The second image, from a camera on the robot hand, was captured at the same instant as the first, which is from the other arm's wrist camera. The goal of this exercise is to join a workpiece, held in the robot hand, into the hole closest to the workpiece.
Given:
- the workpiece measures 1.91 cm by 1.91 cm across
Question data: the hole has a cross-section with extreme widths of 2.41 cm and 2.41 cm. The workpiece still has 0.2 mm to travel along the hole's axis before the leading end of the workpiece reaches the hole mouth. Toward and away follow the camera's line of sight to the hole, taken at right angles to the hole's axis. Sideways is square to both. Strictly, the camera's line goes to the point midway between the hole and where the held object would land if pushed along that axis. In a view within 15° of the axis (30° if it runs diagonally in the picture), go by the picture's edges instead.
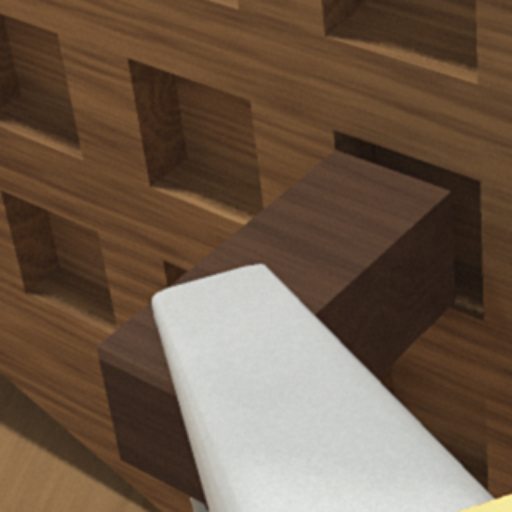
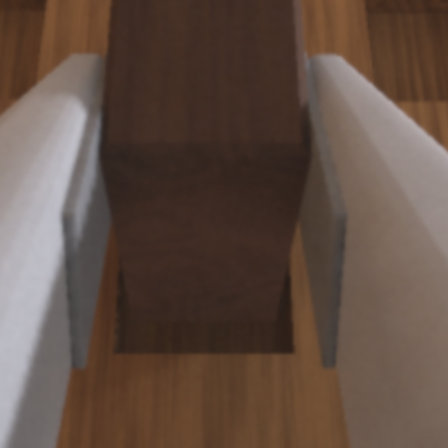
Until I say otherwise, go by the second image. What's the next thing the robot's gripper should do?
It's lined up and straight, so guide it straight in.
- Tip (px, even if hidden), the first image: (399, 223)
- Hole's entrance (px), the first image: (408, 225)
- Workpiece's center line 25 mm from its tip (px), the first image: (289, 321)
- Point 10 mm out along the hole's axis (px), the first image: (366, 263)
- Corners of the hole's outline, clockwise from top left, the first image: (333, 129), (480, 180), (483, 321), (345, 265)
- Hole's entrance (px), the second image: (204, 266)
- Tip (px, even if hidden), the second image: (204, 255)
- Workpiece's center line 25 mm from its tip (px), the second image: (205, 178)
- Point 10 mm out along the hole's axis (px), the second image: (204, 239)
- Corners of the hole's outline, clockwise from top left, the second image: (123, 187), (286, 187), (294, 354), (113, 354)
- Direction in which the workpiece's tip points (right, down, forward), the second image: [-0.02, 0.56, 0.83]
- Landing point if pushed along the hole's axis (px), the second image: (204, 256)
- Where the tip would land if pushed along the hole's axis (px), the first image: (400, 222)
